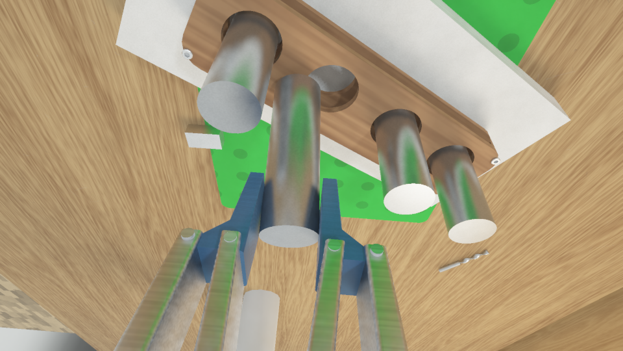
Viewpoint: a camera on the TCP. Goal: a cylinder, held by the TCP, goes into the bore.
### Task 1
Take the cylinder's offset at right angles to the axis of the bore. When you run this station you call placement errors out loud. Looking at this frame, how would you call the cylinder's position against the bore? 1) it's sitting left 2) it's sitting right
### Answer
1
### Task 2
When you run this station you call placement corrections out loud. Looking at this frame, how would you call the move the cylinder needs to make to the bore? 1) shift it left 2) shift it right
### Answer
2
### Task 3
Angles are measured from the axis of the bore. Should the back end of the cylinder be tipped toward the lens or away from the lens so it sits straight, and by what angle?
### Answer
Toward the lens, 10.2°
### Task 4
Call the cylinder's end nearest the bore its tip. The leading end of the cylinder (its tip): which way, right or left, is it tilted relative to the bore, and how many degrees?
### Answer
Left, 1.7°
